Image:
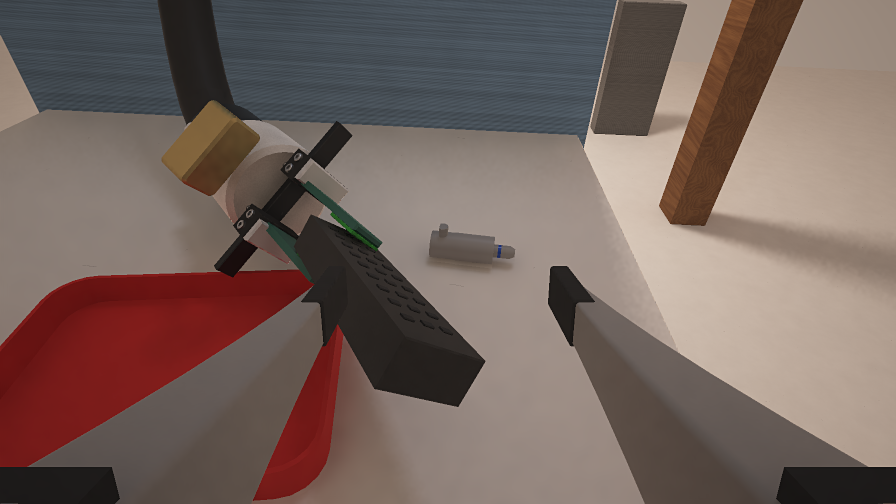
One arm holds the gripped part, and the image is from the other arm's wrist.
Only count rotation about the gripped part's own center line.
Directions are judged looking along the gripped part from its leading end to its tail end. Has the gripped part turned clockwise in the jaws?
No

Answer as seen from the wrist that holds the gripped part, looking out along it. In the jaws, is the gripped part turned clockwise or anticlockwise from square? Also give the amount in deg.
Clockwise, 13°

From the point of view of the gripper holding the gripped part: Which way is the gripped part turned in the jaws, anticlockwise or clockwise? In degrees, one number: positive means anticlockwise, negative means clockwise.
-13

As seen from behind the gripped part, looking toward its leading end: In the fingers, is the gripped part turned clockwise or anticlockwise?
Clockwise

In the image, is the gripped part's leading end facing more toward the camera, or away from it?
Toward
